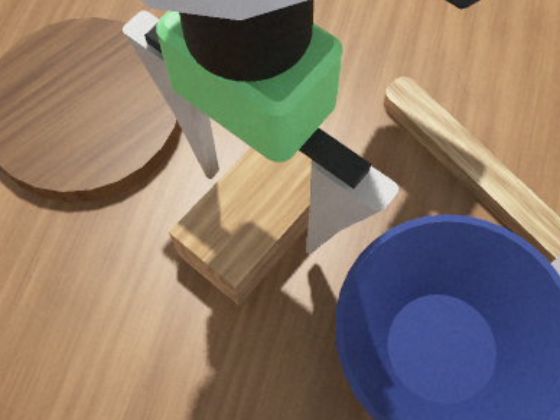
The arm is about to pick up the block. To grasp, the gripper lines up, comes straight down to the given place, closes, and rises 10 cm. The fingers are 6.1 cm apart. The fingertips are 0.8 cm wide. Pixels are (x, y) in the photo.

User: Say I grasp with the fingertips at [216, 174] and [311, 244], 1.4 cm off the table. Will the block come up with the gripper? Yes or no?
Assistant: Yes
